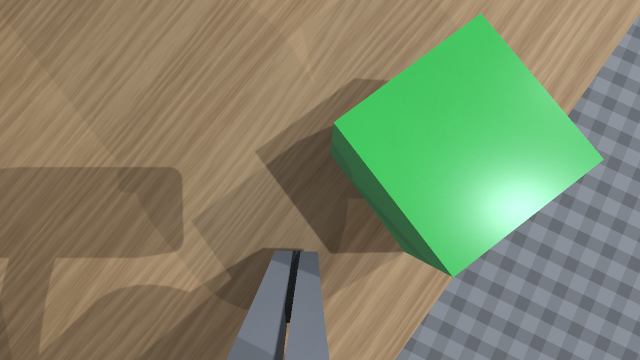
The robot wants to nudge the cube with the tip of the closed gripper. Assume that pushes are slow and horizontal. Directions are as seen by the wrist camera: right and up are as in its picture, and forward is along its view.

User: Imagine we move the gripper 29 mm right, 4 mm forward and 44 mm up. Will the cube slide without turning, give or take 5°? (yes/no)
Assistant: no

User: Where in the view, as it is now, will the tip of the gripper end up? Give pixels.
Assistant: [368, 147]
